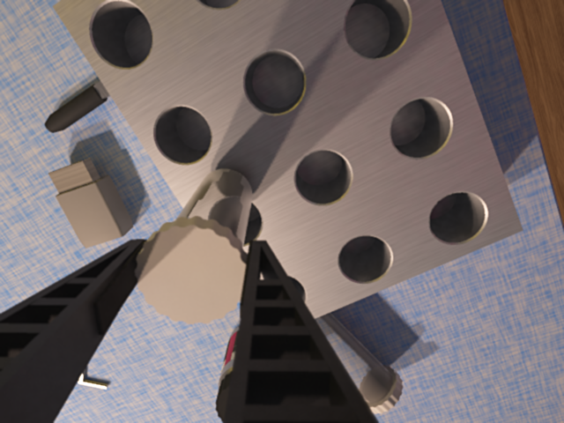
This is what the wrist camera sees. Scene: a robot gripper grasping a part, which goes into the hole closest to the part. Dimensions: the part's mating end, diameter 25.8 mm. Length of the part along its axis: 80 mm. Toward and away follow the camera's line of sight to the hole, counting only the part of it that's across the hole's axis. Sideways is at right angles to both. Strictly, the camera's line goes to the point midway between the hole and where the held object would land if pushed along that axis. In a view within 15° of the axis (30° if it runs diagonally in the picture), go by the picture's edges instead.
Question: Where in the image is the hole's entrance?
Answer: (235, 222)
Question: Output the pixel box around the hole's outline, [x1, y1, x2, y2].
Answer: [209, 197, 261, 246]
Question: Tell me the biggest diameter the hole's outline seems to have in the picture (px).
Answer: 53 px
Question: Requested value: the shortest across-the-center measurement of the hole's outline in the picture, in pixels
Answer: 48 px
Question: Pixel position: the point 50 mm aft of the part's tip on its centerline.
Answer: (208, 235)
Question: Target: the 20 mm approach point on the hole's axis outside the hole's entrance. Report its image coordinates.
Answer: (229, 237)
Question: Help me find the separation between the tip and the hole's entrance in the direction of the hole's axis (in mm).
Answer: 5.6 mm
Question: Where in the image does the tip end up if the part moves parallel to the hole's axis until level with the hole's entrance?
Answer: (227, 190)
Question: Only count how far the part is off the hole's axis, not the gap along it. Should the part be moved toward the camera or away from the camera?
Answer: away from the camera
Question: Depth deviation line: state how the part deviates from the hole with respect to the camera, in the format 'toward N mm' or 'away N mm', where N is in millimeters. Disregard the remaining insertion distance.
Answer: toward 13.6 mm
